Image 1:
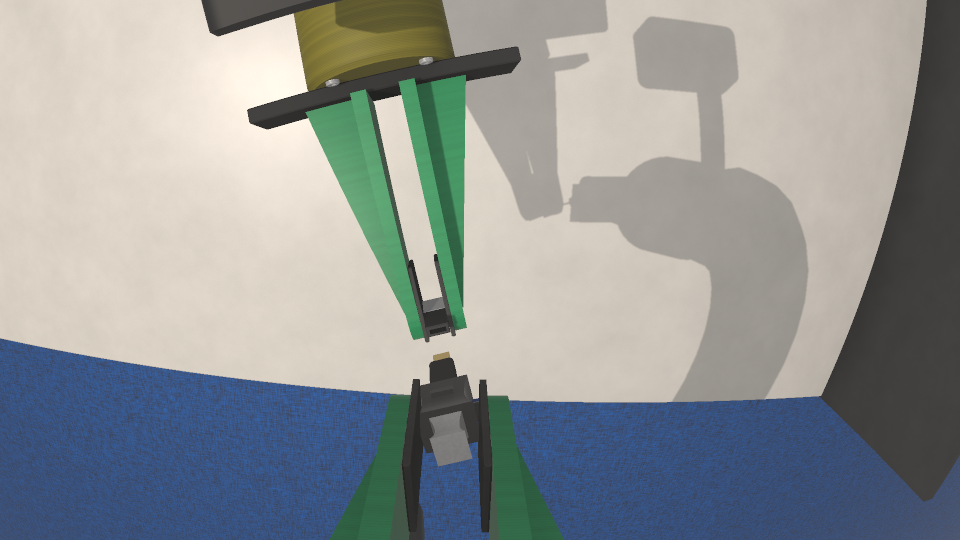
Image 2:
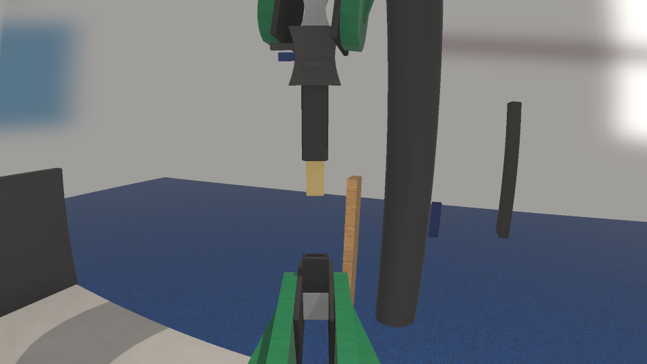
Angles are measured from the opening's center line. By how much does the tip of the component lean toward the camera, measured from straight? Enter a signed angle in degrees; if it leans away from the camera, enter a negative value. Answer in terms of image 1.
-10°
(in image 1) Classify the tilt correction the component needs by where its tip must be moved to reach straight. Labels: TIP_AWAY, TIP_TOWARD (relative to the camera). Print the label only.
TIP_TOWARD
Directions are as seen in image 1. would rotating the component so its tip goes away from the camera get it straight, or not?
no
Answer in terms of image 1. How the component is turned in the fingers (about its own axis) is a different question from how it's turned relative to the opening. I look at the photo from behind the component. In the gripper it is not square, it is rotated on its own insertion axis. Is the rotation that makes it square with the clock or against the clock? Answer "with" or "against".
with
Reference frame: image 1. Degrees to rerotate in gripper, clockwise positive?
+13°
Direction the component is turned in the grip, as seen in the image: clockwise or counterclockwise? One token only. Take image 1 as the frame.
counterclockwise
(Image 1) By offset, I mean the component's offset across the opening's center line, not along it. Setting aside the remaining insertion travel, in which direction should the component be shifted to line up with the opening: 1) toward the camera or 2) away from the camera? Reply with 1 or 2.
2
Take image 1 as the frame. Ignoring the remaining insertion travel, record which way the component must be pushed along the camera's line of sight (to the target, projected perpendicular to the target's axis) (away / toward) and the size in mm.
Away, 1.8 mm
